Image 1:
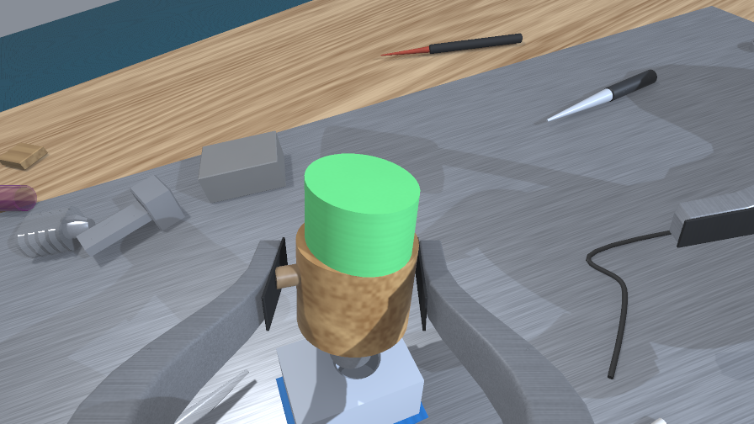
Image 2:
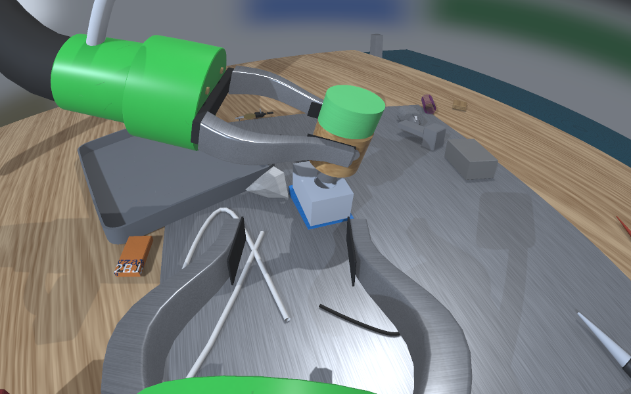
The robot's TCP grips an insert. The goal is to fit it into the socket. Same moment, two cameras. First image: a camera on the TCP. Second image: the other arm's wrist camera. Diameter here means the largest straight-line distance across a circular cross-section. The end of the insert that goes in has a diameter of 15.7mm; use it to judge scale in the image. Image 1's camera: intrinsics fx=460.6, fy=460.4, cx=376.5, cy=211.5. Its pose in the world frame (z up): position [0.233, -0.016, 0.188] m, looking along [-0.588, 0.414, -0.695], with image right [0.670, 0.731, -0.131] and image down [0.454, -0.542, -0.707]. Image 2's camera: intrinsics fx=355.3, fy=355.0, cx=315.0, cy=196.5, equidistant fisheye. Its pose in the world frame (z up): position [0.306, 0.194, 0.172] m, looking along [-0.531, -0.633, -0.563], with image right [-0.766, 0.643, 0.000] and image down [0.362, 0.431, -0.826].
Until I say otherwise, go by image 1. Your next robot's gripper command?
Swing the insert's rear end 4.3° to the left and 11.4° toward the viewer, pivoting on its leading end. Shift the insert 2.3 mm to the right. Then guide it straight in.
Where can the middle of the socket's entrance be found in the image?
[356, 356]
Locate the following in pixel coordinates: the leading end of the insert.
[350, 353]
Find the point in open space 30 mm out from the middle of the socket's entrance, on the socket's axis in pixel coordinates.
[355, 308]
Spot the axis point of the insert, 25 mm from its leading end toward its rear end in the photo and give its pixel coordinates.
[353, 301]
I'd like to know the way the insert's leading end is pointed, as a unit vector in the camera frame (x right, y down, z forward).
[-0.07, 0.87, 0.49]
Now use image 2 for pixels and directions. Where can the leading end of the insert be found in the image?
[326, 176]
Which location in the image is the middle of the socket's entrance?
[326, 180]
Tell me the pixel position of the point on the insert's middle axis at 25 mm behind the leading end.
[335, 152]
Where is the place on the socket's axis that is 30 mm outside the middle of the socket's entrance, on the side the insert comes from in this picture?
[329, 148]
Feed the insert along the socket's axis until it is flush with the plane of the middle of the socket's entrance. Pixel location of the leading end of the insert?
[326, 178]
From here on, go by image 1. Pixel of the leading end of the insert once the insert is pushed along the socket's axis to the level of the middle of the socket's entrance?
[350, 356]
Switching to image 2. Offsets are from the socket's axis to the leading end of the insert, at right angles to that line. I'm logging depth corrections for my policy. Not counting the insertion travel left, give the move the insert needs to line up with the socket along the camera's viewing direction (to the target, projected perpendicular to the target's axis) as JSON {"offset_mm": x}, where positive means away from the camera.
{"offset_mm": -2.3}
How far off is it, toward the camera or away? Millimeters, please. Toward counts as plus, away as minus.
-2.3 mm
